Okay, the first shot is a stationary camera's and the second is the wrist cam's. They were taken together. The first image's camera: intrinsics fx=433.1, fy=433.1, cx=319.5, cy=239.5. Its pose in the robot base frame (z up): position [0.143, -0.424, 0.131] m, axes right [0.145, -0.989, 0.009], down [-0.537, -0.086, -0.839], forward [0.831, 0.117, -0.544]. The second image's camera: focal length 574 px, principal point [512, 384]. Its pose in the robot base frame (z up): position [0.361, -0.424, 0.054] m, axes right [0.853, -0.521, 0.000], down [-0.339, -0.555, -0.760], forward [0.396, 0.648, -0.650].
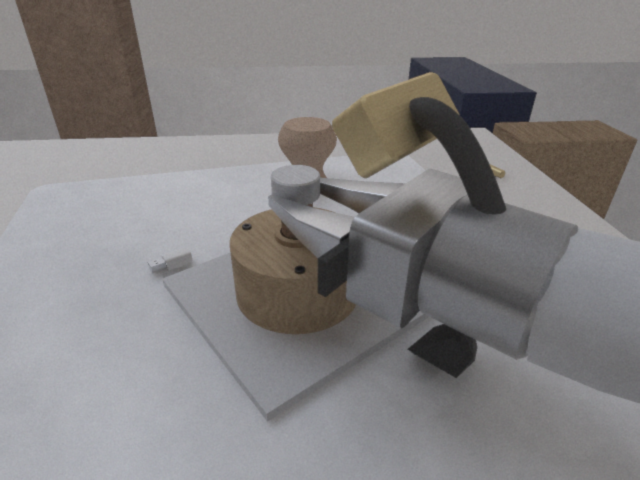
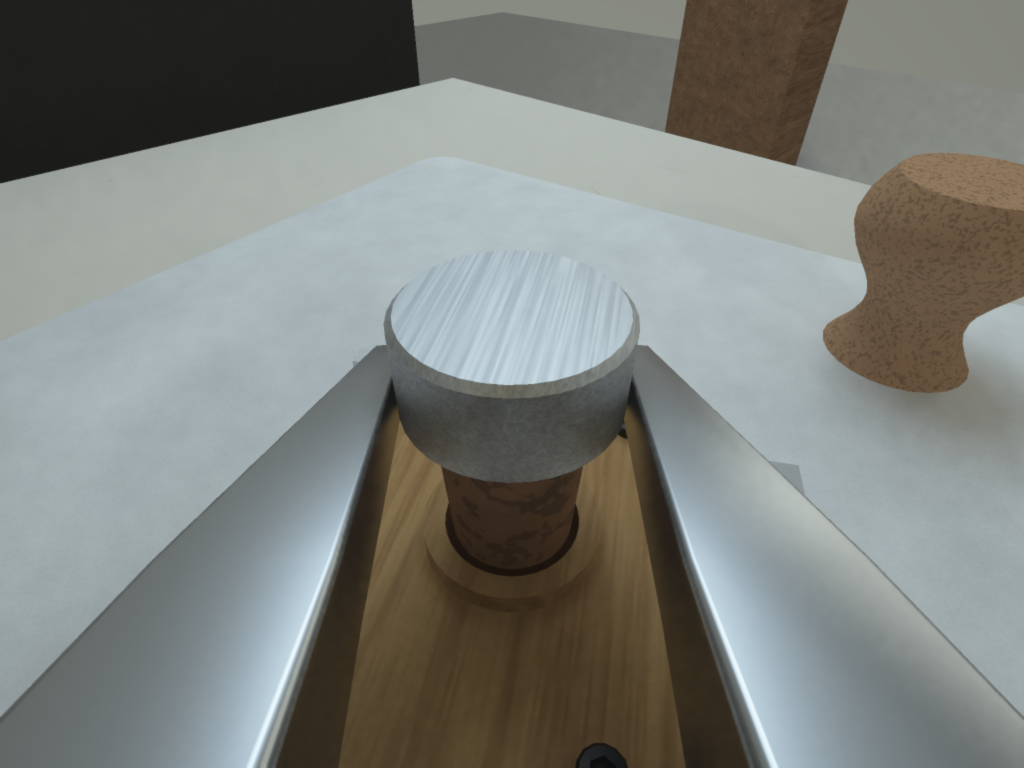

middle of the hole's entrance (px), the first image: [296, 230]
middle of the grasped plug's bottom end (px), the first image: [296, 230]
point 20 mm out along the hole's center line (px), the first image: [296, 205]
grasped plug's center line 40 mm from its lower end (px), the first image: [295, 177]
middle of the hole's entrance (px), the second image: [512, 516]
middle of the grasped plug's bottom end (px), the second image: [512, 516]
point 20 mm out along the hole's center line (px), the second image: [512, 434]
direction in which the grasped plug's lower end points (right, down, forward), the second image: [0.00, 0.76, 0.65]
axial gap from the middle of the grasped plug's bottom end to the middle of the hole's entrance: 0.2 mm
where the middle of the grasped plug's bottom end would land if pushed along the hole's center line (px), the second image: [512, 517]
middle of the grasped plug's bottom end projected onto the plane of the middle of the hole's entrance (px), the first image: [296, 230]
